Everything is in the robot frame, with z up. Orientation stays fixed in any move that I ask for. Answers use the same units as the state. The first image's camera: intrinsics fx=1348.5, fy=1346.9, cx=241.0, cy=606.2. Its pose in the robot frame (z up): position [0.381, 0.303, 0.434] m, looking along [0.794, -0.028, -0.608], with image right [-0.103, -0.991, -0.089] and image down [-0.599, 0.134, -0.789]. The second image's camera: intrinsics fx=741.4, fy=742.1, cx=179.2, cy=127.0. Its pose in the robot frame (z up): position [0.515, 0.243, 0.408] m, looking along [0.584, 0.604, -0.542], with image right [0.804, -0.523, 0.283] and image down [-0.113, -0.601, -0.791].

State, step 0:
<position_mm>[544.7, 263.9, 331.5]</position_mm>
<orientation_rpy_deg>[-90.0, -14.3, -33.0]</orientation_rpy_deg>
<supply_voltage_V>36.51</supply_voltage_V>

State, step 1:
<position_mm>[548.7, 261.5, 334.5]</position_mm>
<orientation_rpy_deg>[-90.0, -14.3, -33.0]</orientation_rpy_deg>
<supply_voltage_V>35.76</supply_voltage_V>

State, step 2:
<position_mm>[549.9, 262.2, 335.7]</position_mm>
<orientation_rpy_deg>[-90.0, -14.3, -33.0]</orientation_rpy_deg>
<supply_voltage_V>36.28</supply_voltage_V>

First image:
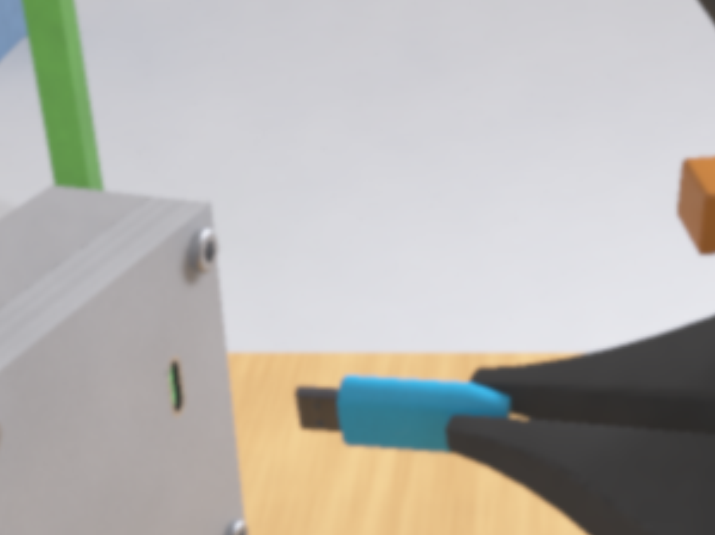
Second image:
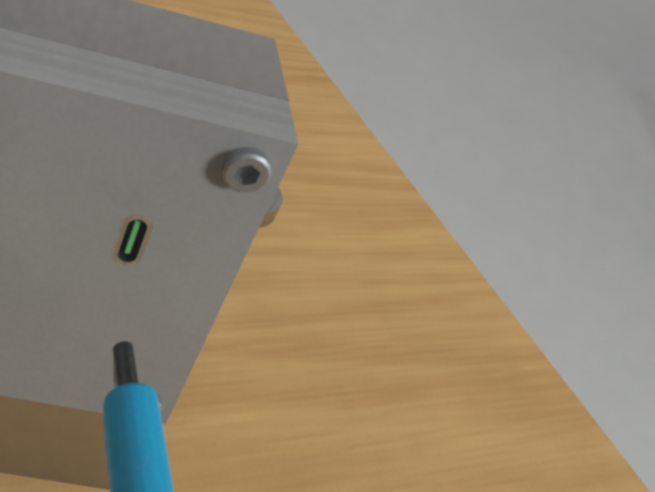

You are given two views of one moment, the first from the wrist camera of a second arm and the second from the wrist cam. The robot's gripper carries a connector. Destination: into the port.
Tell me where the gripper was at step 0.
[544.7, 263.9, 331.5]
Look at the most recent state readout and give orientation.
[-90.0, -14.3, -33.0]
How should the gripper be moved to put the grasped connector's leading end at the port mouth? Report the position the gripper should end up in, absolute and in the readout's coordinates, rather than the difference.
[561.6, 280.1, 335.7]
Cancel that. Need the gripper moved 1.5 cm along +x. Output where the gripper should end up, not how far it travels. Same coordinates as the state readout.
[564.9, 262.2, 335.7]
